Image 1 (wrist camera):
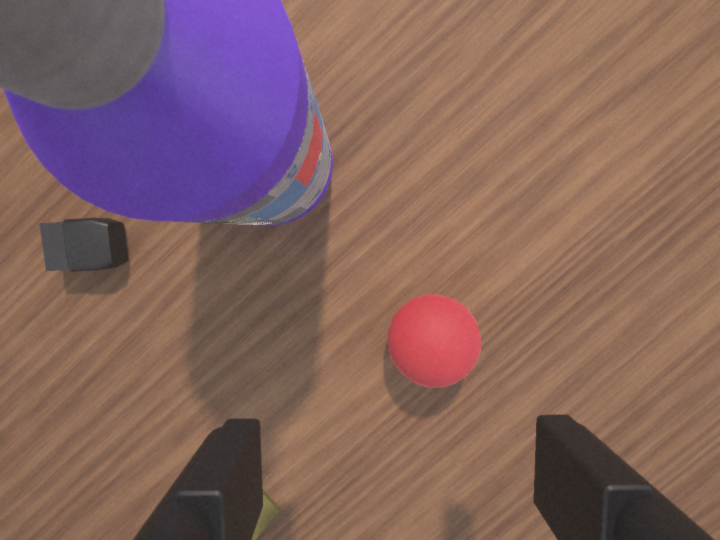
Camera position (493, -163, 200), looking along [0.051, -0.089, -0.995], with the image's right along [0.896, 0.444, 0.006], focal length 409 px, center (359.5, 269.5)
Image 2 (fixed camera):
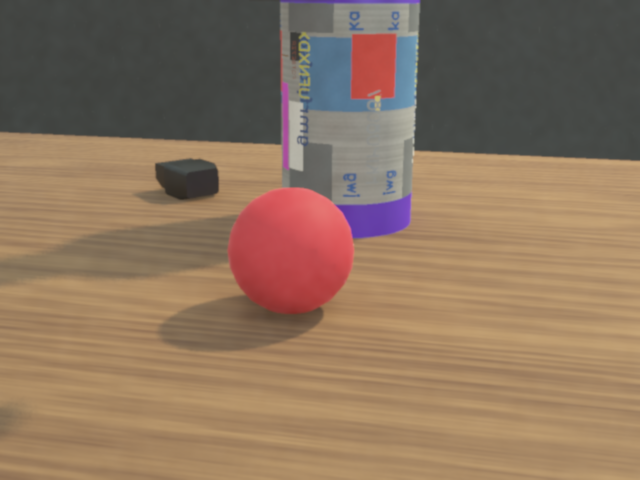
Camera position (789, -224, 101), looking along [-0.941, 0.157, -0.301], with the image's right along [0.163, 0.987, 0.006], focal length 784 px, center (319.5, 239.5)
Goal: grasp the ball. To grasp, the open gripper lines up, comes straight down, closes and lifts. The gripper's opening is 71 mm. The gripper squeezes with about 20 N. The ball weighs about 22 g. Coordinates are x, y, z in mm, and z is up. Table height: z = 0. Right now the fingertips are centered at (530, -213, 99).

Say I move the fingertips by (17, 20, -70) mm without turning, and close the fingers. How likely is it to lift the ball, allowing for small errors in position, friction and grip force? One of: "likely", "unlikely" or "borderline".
borderline

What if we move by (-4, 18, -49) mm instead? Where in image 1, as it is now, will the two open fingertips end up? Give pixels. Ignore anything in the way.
(303, 344) and (492, 342)
